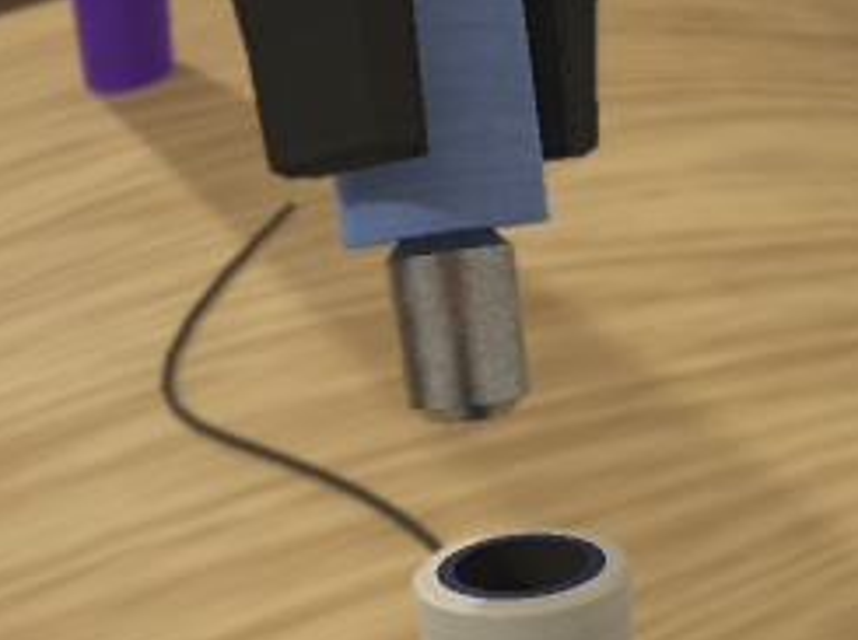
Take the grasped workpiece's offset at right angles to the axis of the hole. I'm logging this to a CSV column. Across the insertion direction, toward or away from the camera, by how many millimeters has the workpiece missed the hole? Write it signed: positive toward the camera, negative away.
-6.3
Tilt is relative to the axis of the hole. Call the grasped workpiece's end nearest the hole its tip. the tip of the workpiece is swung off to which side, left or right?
right
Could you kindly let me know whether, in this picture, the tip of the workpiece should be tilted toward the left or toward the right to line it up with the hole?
The tip should be tilted toward the left.
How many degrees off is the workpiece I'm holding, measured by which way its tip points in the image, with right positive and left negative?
1.7°
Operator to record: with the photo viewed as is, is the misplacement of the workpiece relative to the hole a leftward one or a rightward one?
Leftward
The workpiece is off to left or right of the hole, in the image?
Left
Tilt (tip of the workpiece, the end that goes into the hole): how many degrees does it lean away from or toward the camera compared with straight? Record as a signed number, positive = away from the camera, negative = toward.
-1.9°
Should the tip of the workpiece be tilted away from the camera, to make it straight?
Yes
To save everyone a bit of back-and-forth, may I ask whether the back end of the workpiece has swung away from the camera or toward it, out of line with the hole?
Away
